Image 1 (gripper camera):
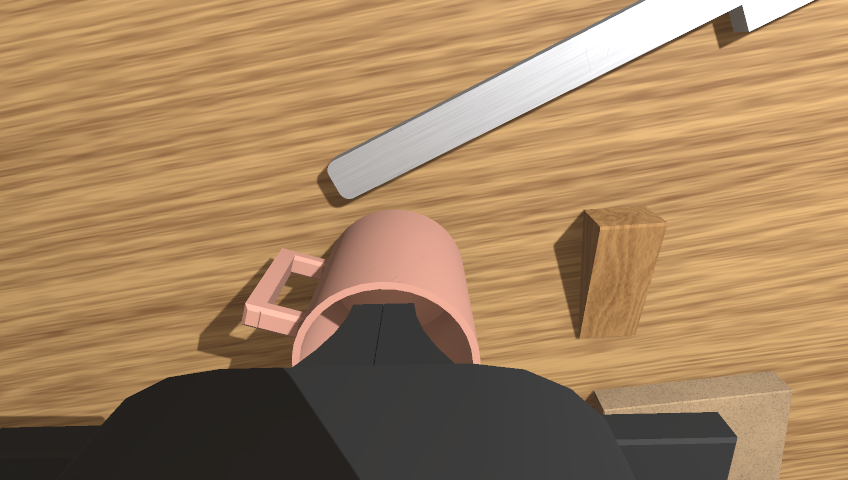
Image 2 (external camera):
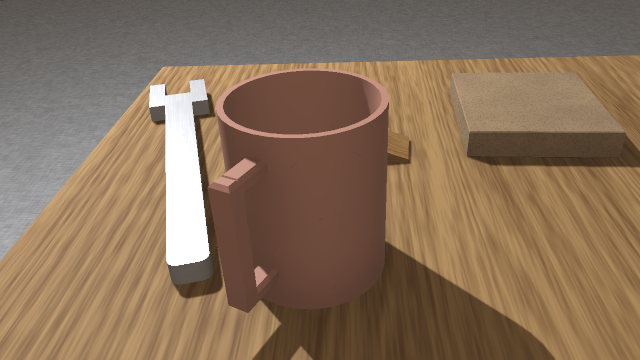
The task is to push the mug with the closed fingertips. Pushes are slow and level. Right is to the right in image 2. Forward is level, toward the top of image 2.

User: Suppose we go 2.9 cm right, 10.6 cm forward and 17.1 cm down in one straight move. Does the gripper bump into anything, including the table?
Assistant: No.
